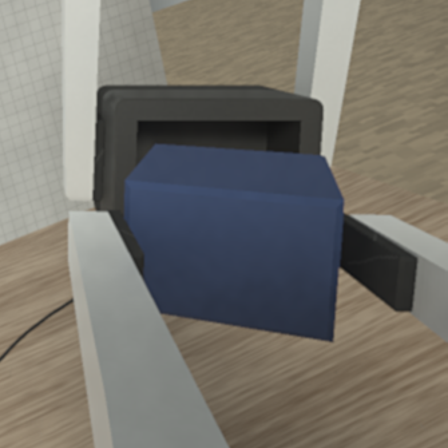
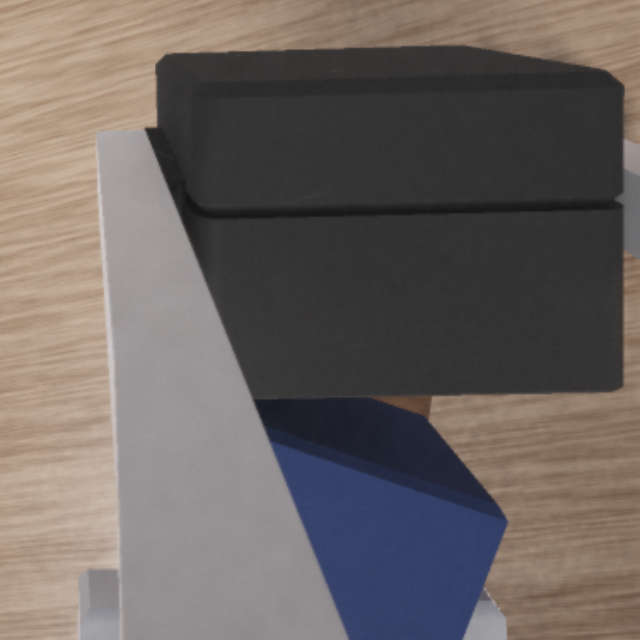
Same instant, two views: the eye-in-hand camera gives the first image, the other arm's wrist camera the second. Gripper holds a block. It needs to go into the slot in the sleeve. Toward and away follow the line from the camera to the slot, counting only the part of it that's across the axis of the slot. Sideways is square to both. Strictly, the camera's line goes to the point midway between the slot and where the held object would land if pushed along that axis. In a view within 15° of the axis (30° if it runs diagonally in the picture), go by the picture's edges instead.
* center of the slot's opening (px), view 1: [216, 178]
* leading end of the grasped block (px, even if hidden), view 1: [233, 201]
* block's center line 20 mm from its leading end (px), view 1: [228, 232]
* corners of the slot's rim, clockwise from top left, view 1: [137, 120], [301, 120], [294, 235], [134, 233]
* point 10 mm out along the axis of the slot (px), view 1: [232, 190]
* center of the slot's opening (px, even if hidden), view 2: [356, 327]
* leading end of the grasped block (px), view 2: [350, 419]
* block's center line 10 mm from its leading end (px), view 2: [321, 495]
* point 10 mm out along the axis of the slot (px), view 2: [357, 410]
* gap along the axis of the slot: 12 mm
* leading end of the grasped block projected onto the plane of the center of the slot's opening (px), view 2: [348, 321]
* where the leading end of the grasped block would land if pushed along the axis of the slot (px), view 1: [214, 186]
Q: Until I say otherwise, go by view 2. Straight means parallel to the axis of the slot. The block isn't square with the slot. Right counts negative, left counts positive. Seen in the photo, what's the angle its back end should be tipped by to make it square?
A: -19°
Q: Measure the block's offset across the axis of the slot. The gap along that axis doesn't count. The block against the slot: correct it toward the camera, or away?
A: toward the camera
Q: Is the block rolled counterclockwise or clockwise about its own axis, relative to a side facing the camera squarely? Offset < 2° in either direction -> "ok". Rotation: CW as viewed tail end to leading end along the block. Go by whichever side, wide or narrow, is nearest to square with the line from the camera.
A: clockwise
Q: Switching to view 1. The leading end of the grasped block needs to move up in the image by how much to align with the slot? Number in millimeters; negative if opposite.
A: 2
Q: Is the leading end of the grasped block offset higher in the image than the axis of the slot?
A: no
